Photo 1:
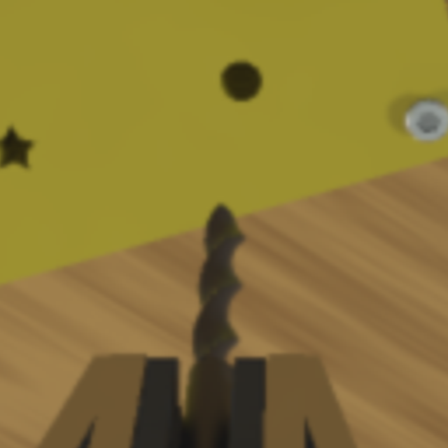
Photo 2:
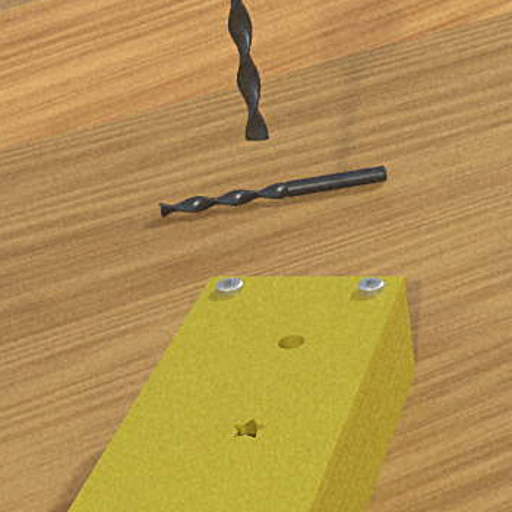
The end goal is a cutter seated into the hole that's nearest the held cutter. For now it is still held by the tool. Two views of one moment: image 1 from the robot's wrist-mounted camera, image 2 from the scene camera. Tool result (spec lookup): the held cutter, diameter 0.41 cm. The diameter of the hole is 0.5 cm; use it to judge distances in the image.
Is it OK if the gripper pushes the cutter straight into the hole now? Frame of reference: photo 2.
Yes. It's lined up and straight, so guide it straight in.
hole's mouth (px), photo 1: (241, 81)
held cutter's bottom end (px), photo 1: (226, 221)
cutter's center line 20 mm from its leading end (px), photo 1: (218, 316)
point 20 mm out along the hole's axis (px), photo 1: (235, 143)
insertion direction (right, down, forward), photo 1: [0.00, -0.46, 0.89]
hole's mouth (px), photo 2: (291, 341)
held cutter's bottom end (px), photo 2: (257, 139)
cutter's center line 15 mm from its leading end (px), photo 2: (245, 59)
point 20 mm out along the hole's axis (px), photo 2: (276, 247)
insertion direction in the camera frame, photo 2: [0.05, 0.89, 0.44]
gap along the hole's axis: 0.042 m
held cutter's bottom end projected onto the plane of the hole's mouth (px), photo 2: (289, 341)
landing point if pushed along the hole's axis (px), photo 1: (240, 78)
